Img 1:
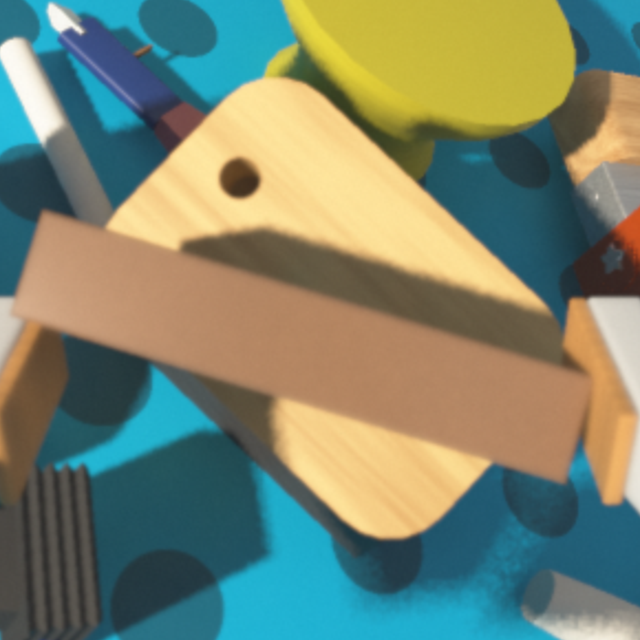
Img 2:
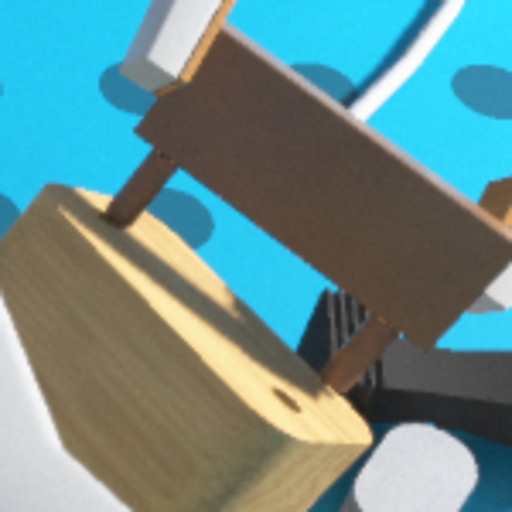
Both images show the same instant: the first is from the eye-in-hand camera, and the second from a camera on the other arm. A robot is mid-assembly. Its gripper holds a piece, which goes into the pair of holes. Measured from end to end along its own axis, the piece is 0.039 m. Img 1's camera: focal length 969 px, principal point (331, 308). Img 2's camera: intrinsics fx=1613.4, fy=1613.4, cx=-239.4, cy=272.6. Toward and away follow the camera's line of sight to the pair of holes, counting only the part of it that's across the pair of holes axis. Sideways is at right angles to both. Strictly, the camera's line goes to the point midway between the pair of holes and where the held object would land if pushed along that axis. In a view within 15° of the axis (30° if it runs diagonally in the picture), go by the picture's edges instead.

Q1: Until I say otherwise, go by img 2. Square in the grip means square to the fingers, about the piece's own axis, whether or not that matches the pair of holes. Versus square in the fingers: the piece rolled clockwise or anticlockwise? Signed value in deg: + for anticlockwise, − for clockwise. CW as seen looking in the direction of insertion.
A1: -17
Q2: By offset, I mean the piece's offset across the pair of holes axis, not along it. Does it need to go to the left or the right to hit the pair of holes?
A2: left
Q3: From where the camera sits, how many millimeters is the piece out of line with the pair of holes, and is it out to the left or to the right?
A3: 3.4 mm, to the right
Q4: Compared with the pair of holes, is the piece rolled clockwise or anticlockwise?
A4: anticlockwise
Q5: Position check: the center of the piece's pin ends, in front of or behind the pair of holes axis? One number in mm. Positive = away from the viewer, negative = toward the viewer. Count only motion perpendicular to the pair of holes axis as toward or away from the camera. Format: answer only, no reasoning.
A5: +11.1
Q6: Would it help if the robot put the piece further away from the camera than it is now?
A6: No
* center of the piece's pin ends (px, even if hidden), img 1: (307, 348)
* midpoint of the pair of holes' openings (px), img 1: (354, 286)
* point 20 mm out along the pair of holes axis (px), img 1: (359, 275)
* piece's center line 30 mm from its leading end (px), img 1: (304, 347)
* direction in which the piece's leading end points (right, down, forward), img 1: [-0.01, 0.05, 1.00]
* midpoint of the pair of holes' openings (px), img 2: (192, 304)
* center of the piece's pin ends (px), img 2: (222, 300)
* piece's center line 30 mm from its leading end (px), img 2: (332, 171)
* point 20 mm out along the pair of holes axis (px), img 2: (267, 217)
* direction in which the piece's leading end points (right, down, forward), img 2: [-0.53, 0.76, 0.38]
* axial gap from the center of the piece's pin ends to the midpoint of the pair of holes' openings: 1.1 mm
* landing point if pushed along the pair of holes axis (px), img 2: (218, 305)
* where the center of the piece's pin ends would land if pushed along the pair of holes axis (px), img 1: (307, 348)
